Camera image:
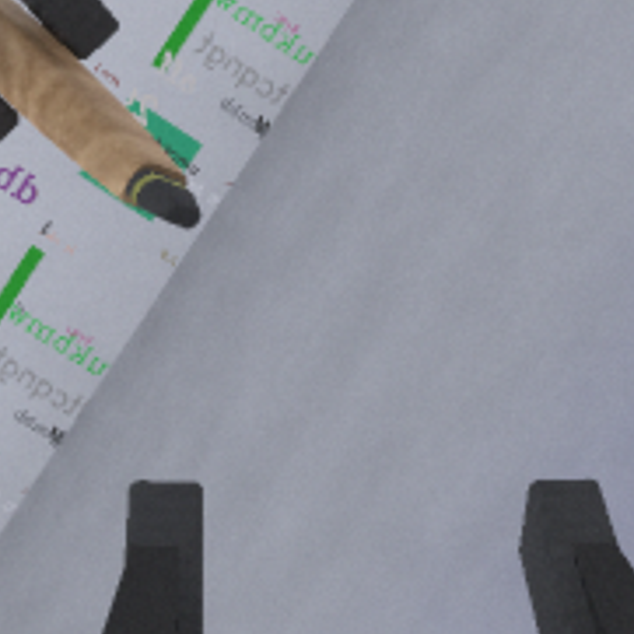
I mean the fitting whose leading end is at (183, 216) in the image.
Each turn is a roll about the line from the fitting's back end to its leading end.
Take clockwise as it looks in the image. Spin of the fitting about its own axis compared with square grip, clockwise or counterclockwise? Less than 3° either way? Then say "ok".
counterclockwise

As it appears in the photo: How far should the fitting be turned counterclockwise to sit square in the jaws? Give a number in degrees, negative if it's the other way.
-18

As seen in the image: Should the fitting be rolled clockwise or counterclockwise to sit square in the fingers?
clockwise

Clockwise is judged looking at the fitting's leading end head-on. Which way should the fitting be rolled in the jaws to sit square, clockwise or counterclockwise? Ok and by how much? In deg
clockwise, 18°
